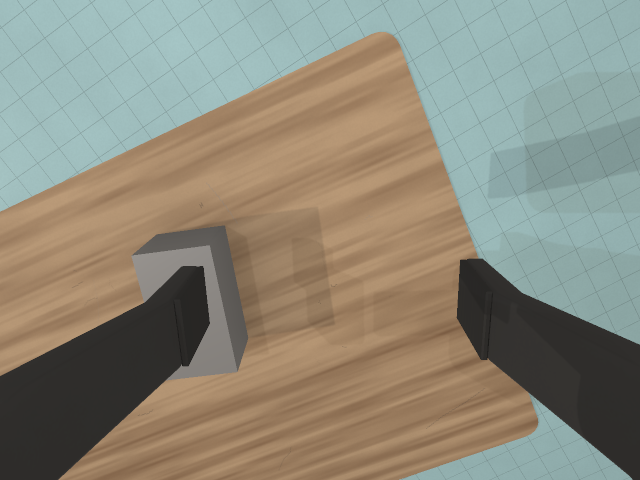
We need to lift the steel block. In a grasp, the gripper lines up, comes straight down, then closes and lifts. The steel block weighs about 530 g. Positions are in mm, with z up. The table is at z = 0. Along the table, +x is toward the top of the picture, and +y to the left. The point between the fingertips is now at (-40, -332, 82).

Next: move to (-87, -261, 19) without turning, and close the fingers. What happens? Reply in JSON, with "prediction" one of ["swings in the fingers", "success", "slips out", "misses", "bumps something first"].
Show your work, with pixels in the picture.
Open fingertips: (98, 329) and (266, 325)
Their height above the table: 19 mm
Way in: clear.
The fingers overlap it by 13 mm from their tips.
Width at the pads: 34 mm
Once gripped, the pads press on it head-on.
Weight: about 530 g
Center of mass: (195, 301), 12 mm horizontally from the middle of where it's gripped
The pads can hold that.
Answer: {"prediction": "success"}

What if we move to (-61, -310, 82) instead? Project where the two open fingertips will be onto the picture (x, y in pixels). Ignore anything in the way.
(147, 350) and (387, 344)

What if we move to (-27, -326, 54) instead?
(206, 230) and (425, 224)

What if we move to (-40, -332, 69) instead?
(215, 280) and (448, 274)

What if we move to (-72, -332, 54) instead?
(229, 339) and (432, 335)
